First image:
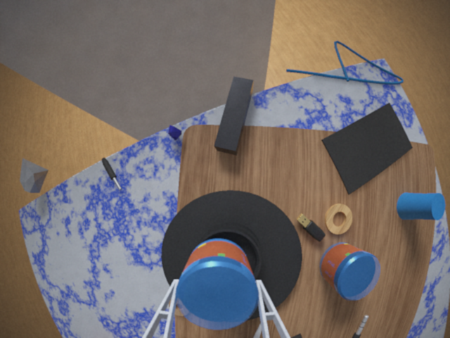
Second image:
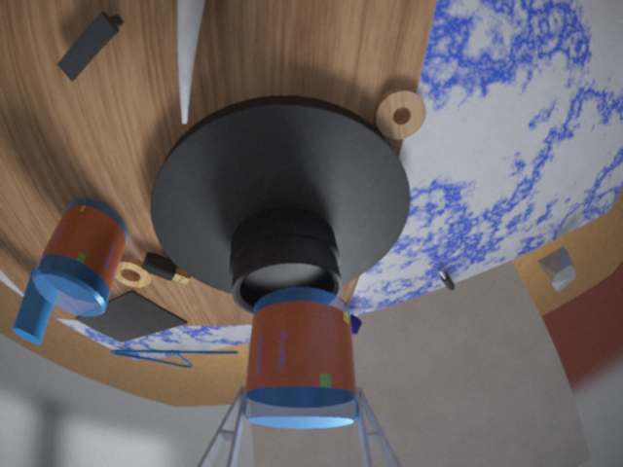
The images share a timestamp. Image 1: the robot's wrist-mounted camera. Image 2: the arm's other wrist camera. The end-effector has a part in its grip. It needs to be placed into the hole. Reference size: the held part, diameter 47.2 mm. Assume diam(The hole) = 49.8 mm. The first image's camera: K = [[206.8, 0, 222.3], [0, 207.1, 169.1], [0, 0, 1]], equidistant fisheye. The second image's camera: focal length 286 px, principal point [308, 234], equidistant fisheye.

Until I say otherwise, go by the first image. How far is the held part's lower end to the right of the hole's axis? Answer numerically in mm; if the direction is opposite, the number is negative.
-6
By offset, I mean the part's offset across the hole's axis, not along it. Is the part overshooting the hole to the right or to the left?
left
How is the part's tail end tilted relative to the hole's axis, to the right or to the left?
right
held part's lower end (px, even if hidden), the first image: [218, 266]
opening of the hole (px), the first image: [227, 262]
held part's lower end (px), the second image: [301, 311]
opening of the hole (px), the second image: [287, 294]
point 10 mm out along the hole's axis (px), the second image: [289, 311]
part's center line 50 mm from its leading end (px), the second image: [300, 411]
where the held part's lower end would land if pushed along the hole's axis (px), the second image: [299, 293]
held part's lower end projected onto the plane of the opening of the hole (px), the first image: [220, 262]
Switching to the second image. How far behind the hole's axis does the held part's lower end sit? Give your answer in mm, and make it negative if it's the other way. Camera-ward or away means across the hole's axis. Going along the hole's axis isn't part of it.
0
